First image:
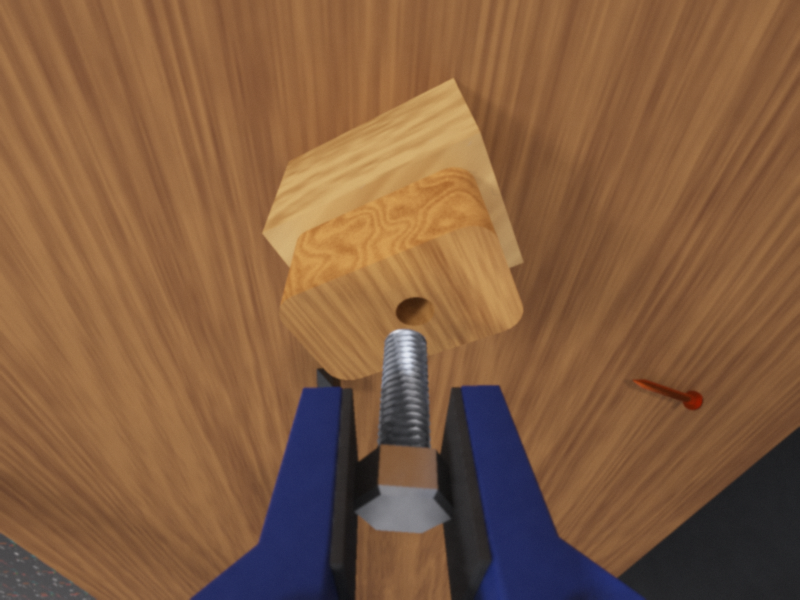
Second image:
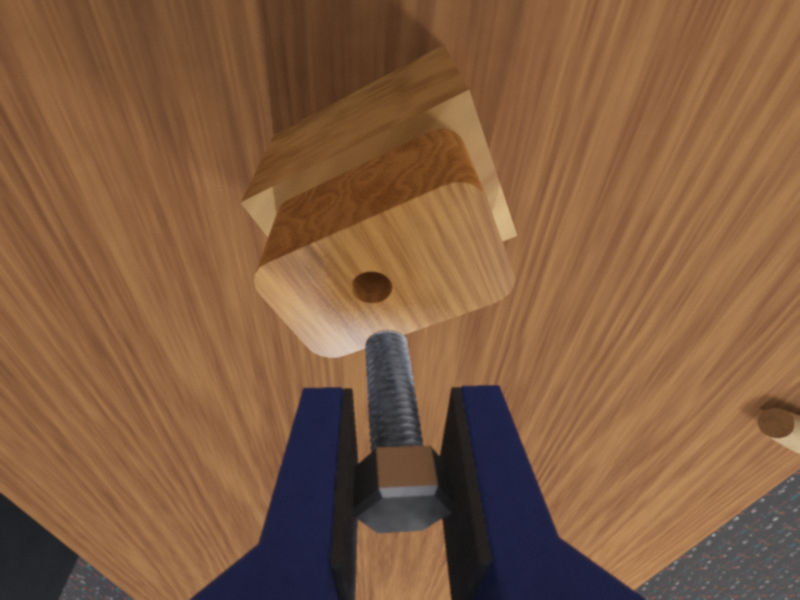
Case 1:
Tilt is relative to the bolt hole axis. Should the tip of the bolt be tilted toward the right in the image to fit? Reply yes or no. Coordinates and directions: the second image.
yes
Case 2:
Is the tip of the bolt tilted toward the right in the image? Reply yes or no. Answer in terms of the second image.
no
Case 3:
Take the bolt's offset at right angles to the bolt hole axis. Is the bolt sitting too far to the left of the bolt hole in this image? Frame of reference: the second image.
No
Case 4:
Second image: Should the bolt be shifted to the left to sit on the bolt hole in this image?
Yes
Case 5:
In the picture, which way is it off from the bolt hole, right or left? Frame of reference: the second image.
right
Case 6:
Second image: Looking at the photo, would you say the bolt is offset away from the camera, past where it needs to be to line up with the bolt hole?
Yes
